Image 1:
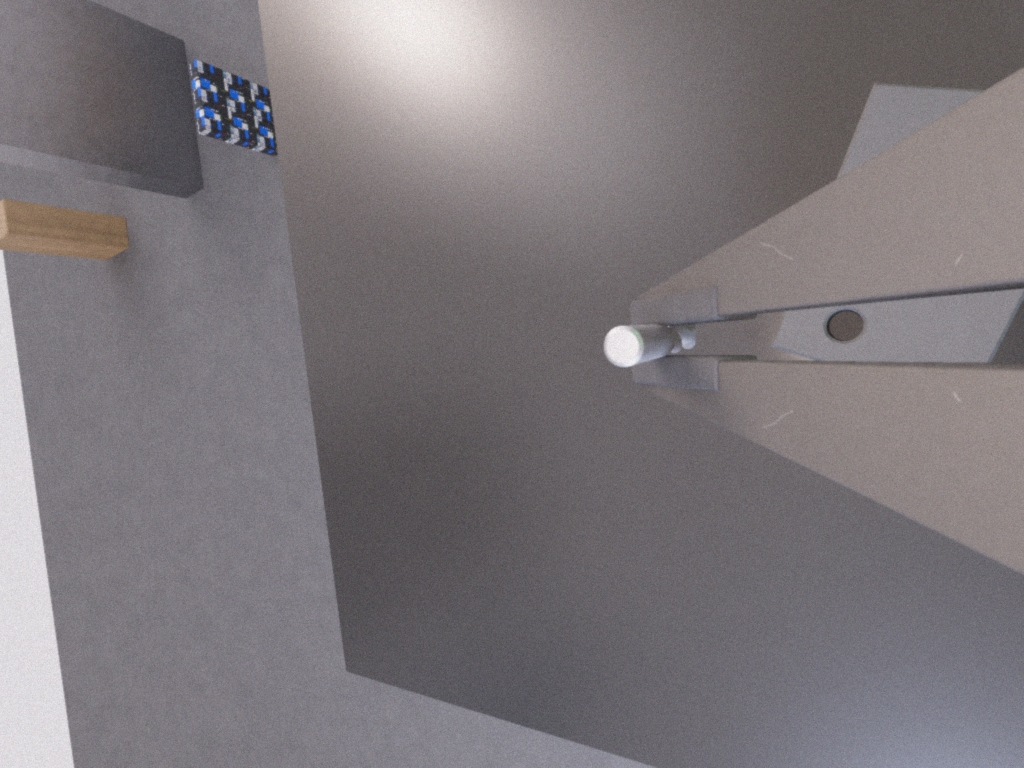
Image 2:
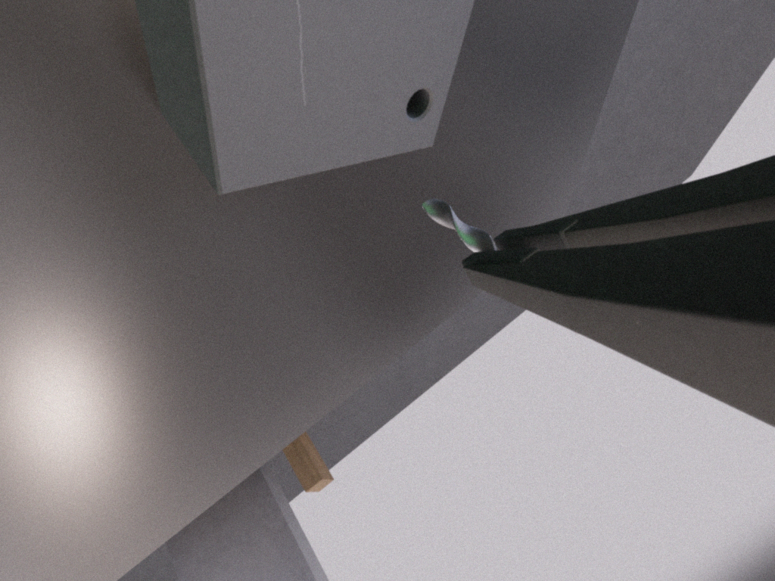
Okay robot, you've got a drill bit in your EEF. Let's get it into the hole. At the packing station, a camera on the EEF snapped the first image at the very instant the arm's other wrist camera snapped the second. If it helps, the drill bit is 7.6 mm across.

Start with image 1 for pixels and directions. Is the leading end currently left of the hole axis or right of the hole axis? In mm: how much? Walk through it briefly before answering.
Leading end at (688, 335), hole at (844, 325)
Gap along the axis ≈ 2.3 mm
Pushed straight in, it lands at (690, 335)
Its miss has a component of 152.5 px left
Scale that way ≈ 3.9 px/mm
Offset = 152.5 / 3.9 = 39.1 mm
Answer: 39.1 mm left

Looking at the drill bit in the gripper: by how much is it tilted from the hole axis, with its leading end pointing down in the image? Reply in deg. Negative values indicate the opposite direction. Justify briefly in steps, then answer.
Leading end at (688, 335)
50 mm back along its center line: (645, 342)
If it were straight, that would be at (627, 337)
The difference has a component of 5.6 px down in the image
At about 4.63 px/mm, that's 5.6 / 4.63 = 1.2 mm
Its tail end leans asin(1.2 / 50) = 1° that way, so its leading end points up in the image
Answer: -1

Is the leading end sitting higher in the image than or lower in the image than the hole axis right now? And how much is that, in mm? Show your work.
Leading end at (688, 335), hole at (844, 325)
Gap along the axis ≈ 2.3 mm
Pushed straight in, it lands at (690, 335)
Its miss has a component of 10.3 px down in the image
Scale that way ≈ 3.59 px/mm
Offset = 10.3 / 3.59 = 2.9 mm
Answer: 2.9 mm lower

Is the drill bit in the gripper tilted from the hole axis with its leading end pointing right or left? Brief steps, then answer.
Leading end at (688, 335)
50 mm back along its center line: (645, 342)
If it were straight, that would be at (627, 337)
The difference has a component of 18.6 px right
At about 4.45 px/mm, that's 18.6 / 4.45 = 4.2 mm
Its tail end leans asin(4.2 / 50) = 5° that way, so its leading end points left
Answer: Left
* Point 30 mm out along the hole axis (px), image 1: (841, 323)
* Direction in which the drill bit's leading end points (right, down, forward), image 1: [0.48, -0.11, 0.87]
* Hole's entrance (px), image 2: (419, 105)
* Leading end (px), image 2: (429, 203)
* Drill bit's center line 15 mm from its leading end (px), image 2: (458, 225)
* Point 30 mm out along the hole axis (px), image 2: (495, 161)
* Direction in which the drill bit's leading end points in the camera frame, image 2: [-0.60, -0.61, 0.52]
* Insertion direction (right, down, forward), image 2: [-0.58, -0.67, 0.45]
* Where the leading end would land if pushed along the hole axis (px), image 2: (425, 199)
